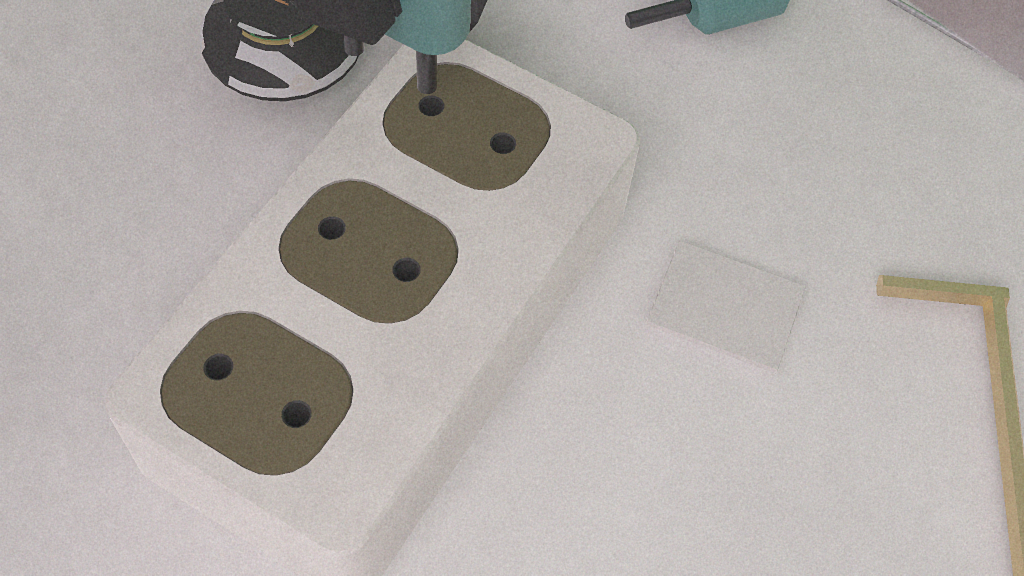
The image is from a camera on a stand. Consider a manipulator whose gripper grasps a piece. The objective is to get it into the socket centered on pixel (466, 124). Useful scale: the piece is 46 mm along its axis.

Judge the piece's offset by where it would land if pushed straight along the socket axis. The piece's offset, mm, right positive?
-16.7 mm

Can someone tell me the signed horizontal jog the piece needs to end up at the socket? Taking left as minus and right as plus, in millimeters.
+16.7 mm

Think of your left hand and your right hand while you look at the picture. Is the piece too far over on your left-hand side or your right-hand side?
It's too far over on the left-hand side.

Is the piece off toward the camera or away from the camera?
away from the camera

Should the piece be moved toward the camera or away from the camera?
toward the camera

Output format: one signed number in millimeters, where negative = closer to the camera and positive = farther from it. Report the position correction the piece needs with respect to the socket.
-6.5
